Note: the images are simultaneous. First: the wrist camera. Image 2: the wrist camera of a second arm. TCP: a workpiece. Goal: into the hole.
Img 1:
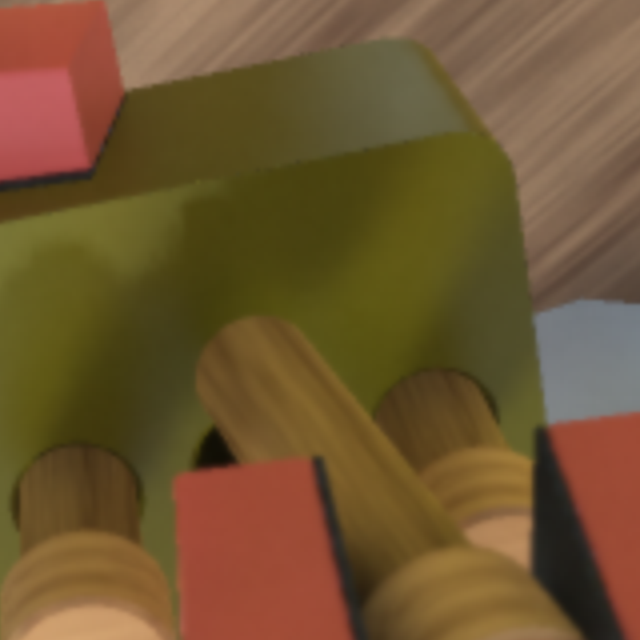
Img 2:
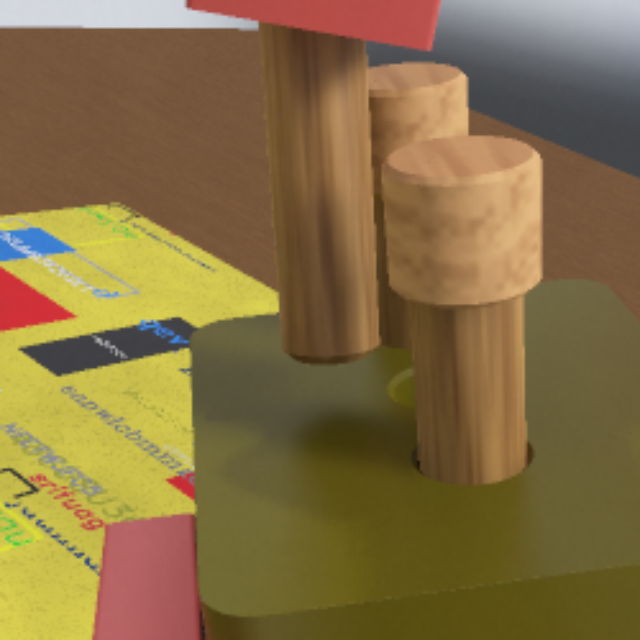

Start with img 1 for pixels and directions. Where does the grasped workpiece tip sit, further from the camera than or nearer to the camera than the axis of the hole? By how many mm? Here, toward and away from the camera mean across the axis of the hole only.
9.7 mm nearer

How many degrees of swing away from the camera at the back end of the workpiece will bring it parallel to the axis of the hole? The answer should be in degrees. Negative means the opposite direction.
-3

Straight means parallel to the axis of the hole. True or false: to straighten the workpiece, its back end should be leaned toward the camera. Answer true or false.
true

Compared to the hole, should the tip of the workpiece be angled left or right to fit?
Right.
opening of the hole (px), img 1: [256, 465]
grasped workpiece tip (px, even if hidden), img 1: [250, 367]
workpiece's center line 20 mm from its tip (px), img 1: [341, 492]
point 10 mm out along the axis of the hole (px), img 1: [272, 526]
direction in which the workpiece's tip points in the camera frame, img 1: [-0.32, -0.43, 0.85]
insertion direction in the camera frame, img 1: [-0.14, -0.43, 0.89]
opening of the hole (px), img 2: [442, 385]
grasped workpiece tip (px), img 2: [331, 355]
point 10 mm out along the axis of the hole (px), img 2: [436, 281]
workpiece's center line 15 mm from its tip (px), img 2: [321, 184]
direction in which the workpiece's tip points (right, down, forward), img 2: [0.04, 0.94, 0.33]
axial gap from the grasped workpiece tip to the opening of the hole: 3.9 mm
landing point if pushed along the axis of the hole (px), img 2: [335, 394]
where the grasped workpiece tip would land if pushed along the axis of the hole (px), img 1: [245, 346]
